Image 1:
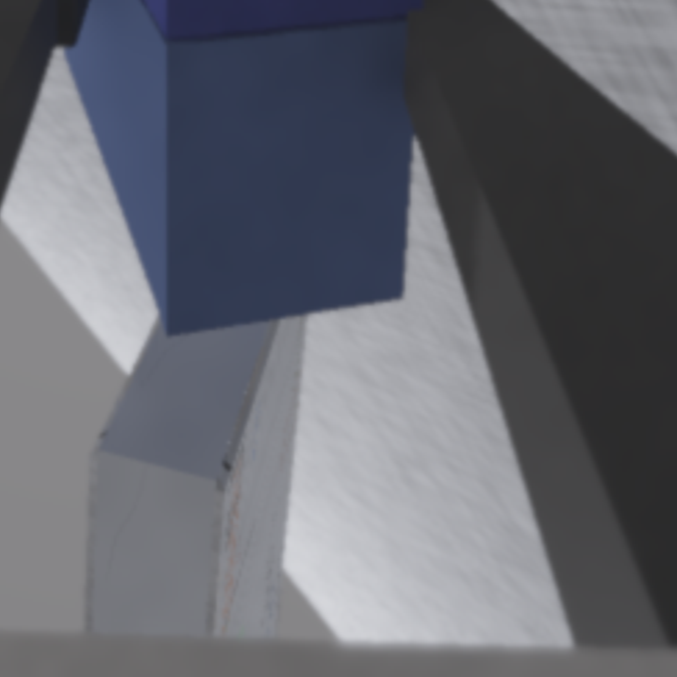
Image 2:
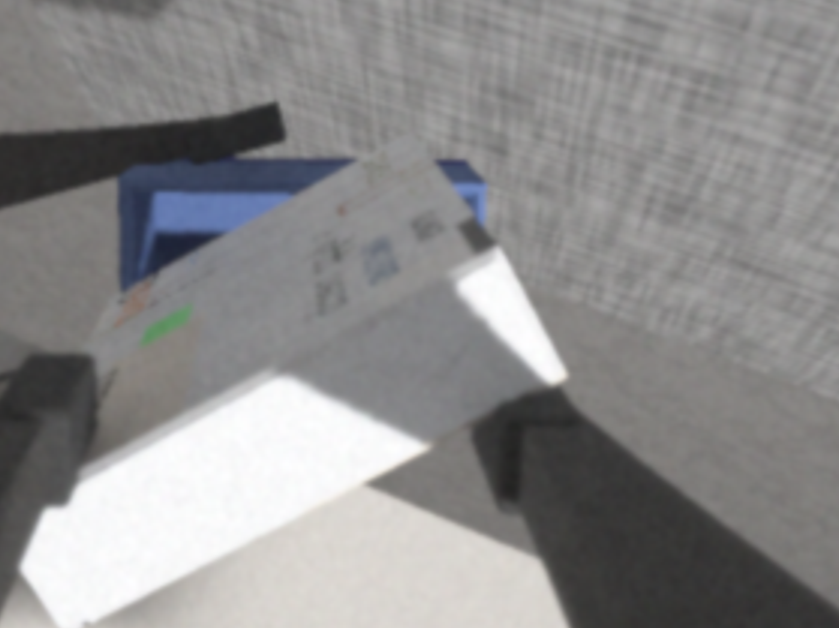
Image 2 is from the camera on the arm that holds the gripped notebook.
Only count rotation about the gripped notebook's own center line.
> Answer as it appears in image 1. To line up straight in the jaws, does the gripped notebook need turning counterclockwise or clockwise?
Counterclockwise

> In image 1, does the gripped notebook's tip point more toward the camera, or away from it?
Toward
